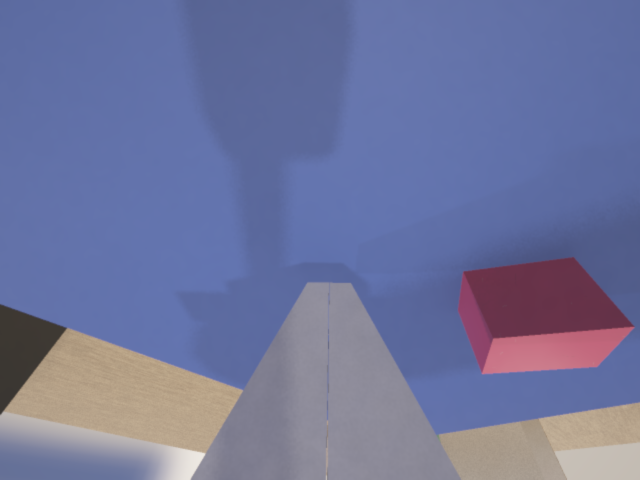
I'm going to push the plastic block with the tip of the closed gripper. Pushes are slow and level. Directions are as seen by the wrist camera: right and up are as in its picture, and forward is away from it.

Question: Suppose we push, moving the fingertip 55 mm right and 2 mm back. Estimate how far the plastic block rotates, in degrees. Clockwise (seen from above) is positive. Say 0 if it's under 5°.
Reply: 16

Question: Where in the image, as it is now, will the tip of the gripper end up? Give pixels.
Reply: [488, 296]

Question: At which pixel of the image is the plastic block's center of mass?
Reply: [526, 316]

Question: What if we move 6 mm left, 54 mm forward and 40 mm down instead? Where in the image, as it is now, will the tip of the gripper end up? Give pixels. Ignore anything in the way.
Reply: [314, 349]
